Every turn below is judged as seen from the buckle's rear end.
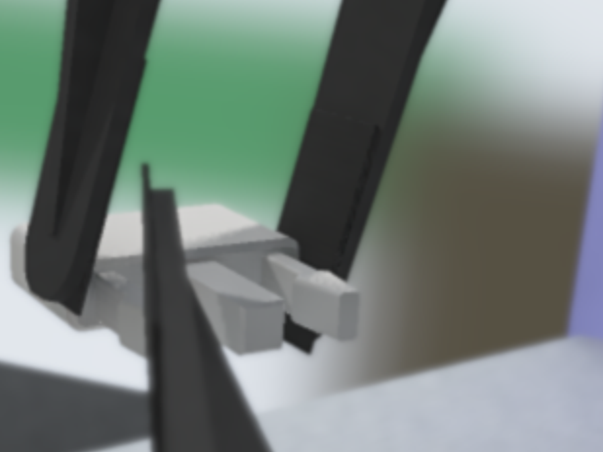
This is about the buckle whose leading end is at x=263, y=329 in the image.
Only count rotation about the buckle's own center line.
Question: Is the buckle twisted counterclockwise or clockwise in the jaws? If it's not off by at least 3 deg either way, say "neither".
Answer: Clockwise
